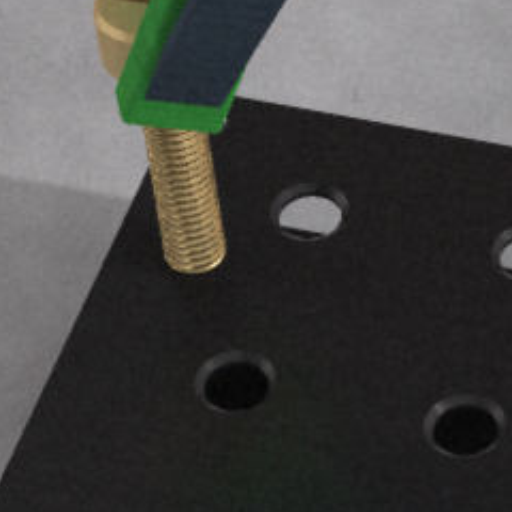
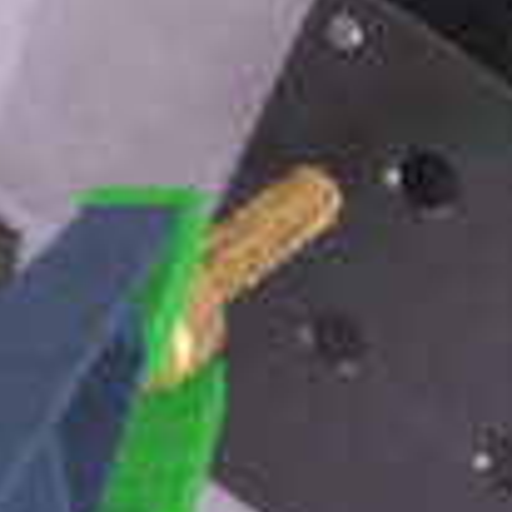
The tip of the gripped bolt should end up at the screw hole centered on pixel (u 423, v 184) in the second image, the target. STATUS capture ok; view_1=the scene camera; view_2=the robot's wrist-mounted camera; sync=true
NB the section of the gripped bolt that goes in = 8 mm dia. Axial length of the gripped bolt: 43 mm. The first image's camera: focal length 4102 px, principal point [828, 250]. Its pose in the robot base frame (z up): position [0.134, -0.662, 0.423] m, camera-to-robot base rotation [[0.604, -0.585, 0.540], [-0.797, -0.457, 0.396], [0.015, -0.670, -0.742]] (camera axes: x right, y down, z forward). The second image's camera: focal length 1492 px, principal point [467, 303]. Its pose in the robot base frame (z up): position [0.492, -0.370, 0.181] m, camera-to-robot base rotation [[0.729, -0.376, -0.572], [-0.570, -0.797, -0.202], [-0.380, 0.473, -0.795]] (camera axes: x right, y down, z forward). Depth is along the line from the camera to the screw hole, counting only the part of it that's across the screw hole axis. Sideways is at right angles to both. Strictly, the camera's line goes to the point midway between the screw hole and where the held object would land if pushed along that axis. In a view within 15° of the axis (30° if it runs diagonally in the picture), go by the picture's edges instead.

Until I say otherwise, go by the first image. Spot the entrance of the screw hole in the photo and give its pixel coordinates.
[309, 211]
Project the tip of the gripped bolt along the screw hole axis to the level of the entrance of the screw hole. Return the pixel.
[196, 256]
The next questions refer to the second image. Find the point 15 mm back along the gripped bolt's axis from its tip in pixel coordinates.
[255, 237]
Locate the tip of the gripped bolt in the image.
[313, 194]
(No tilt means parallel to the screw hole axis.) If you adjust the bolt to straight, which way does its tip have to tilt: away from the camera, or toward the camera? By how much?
Toward the camera, 3 degrees
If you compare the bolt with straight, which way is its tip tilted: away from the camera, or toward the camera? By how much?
Away from the camera, 3 degrees
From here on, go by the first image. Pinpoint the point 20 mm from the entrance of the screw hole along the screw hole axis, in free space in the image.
[297, 104]
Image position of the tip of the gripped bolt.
[195, 254]
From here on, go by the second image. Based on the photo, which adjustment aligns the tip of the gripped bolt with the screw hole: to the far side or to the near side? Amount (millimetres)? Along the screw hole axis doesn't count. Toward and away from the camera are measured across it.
13.7 mm to the near side
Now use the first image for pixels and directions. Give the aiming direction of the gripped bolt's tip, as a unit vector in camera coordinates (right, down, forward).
[0.01, 0.72, 0.69]
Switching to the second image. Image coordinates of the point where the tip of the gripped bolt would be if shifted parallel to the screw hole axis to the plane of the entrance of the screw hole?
[314, 193]
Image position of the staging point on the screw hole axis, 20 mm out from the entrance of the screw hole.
[353, 255]
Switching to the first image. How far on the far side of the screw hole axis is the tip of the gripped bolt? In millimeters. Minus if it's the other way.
-5.4
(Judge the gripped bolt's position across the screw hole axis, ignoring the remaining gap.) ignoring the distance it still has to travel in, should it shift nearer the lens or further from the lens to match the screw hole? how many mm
further from the lens, 5.4 mm
